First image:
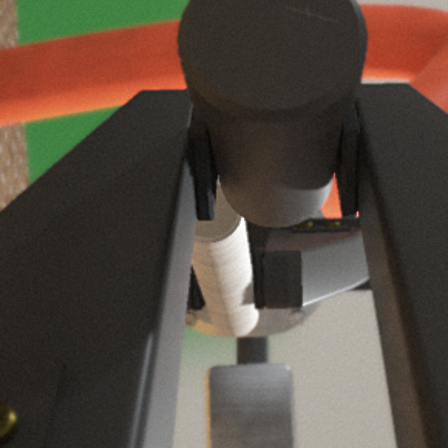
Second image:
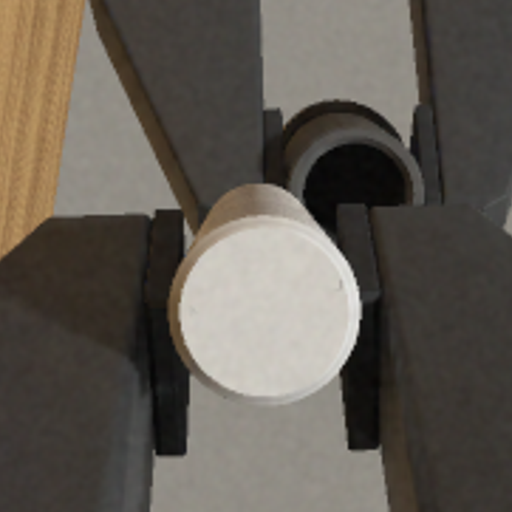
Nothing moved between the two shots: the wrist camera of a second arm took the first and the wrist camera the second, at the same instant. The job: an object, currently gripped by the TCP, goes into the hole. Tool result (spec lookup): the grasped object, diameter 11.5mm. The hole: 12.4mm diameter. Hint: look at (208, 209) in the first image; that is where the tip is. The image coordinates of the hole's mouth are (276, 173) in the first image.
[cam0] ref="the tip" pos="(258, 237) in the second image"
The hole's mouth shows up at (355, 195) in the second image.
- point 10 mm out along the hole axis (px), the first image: (276, 196)
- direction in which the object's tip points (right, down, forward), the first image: [-0.01, -0.47, -0.88]
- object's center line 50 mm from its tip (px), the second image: (261, 281)
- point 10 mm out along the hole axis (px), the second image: (361, 204)
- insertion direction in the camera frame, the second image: [-0.02, -0.17, 0.99]
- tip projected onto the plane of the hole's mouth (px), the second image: (257, 214)
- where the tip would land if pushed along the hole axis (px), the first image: (196, 163)
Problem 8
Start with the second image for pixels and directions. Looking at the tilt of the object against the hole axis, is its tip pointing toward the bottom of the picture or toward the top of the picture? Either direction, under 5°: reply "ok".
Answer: ok
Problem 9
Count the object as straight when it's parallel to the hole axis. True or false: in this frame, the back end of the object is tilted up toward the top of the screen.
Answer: True
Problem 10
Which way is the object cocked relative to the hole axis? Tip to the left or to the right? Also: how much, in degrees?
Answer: 0°
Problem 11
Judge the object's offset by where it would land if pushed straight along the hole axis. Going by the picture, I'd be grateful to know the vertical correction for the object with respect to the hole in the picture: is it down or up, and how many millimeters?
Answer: Up, 2.3 mm
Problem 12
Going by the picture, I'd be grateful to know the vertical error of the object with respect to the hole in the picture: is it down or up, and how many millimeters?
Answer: Down, 2.3 mm
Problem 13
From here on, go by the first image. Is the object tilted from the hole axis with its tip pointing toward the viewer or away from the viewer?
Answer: away
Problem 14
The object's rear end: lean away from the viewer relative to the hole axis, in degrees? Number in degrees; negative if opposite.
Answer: -4
